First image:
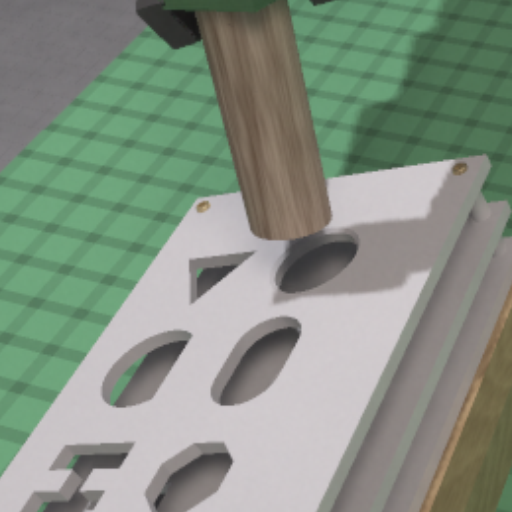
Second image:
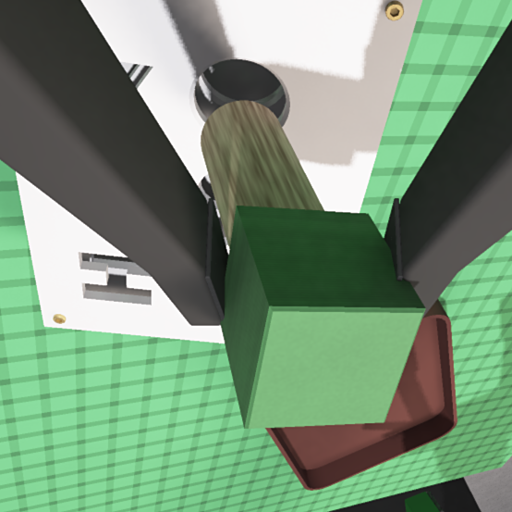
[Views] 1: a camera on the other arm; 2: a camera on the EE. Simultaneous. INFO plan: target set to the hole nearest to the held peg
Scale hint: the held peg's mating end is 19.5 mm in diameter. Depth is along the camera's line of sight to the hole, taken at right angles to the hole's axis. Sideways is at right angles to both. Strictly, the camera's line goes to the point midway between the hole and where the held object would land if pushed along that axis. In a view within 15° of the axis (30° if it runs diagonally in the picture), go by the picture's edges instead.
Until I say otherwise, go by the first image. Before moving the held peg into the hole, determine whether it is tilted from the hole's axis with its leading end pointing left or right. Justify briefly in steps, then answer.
Leading end at (291, 221)
50 mm back along its center line: (241, 6)
If it were straight, that would be at (175, 33)
The difference has a component of 71.1 px right
At about 4.77 px/mm, that's 71.1 / 4.77 = 14.9 mm
Its rear end leans asin(14.9 / 50) = 17° that way, so its leading end points left
Answer: Left
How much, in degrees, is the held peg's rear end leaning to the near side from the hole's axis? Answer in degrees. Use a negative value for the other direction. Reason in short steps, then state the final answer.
If it were straight, the held peg would be seen about 63° from end-on
It's seen about 66° from end-on
Its rear end leans 66 - 63 = 3° to the far side, so its leading end points to the near side
Answer: -3
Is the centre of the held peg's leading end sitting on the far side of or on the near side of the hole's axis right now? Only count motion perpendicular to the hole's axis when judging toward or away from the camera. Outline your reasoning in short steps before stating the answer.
The first image: leading end at (291, 221), hole at (314, 259)
The second image: leading end at (242, 140), hole at (239, 103)
Let g be the gap along the axis, d the offset away from the first image's camera, and s the offset to the right in the first image
s ≈ 0.1 mm
In the first image it looks 10.2 mm out along the axis: 0.87 g + 0.49 d = 10.2
In the second image it looks 8.3 mm out along the axis: 0.56 g - 0.63 d - 0.54 s = 8.3
Solving: g = 12.8 mm, d = -1.9 mm
Answer: Near side
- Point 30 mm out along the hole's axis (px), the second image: (232, 183)
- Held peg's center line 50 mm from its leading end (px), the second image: (288, 258)
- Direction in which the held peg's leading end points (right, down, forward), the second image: [-0.26, -0.60, 0.76]
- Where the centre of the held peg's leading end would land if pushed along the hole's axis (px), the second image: (244, 109)
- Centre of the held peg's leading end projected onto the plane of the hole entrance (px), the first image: (316, 262)
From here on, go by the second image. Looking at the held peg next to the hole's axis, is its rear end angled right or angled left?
Right
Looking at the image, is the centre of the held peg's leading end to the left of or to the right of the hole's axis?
Right
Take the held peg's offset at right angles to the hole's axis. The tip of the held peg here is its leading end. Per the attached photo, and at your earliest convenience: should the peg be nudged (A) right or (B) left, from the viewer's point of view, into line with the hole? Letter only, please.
B
